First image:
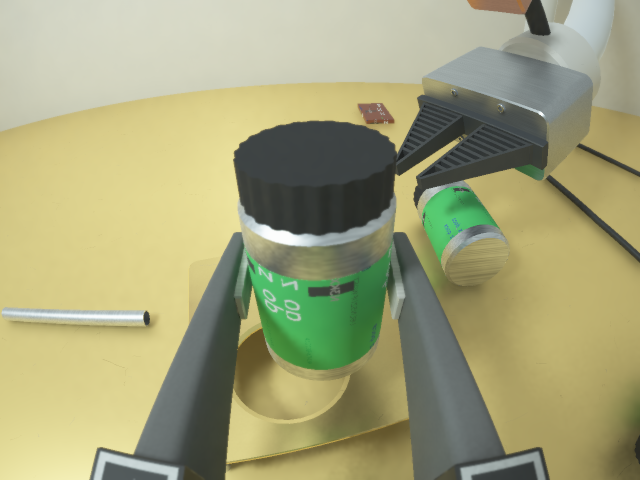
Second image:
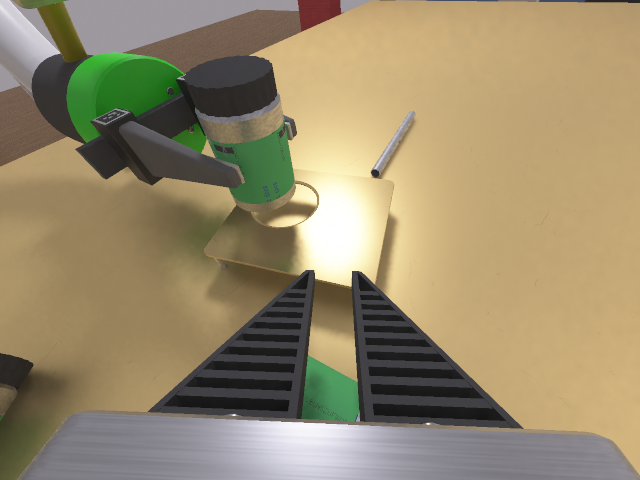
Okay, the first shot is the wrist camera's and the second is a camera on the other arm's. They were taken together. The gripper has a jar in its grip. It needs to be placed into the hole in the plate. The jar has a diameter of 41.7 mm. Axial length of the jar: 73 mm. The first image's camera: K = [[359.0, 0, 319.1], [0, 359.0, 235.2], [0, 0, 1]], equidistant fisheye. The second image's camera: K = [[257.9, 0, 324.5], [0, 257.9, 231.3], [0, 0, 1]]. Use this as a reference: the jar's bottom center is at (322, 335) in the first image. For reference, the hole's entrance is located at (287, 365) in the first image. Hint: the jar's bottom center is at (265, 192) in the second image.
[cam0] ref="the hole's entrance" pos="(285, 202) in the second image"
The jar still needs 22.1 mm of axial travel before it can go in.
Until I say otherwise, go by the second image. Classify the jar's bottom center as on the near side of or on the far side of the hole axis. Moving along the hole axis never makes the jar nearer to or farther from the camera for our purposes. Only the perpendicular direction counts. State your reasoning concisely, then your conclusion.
The second image: bottom at (265, 192), hole at (285, 202)
The first image: bottom at (322, 335), hole at (287, 365)
Let g be the gap along the axis, d the offset away from the second image's camera, and s the offset to the right in the second image
s ≈ -11.4 mm
In the second image it looks 9.6 mm out along the axis: 0.75 g + 0.66 d + 0.02 s = 9.6
In the first image it looks 8.5 mm out along the axis: 0.51 g - 0.51 d + 0.7 s = 8.5
Solving: g = 22.1 mm, d = -10.2 mm
Final answer: Near side
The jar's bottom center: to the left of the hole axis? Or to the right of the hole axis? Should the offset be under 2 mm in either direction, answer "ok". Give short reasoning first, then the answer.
Bottom at (265, 192), hole at (285, 202)
Gap along the axis ≈ 22.1 mm
Pushed straight in, it lands at (272, 215)
Its miss has a component of 15.3 px left
Scale that way ≈ 1.34 px/mm
Offset = 15.3 / 1.34 = 11.4 mm
Final answer: Left
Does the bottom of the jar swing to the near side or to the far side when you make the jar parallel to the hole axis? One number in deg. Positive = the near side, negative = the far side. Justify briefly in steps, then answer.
Bottom at (265, 192)
50 mm back along its center line: (243, 120)
If it were straight, that would be at (241, 119)
The difference has a component of 1.1 px to the near side
At about 0.84 px/mm, that's 1.1 / 0.84 = 1.3 mm
Its top leans asin(1.3 / 50) = 1° that way, so its bottom points to the far side
Final answer: 1
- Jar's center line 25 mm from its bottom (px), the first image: (320, 288)
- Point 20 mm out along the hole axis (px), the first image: (281, 339)
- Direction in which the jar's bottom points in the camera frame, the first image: [0.03, 0.79, 0.61]
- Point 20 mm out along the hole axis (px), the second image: (279, 181)
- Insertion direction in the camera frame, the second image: [0.08, 0.65, 0.76]
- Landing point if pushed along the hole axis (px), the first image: (323, 364)
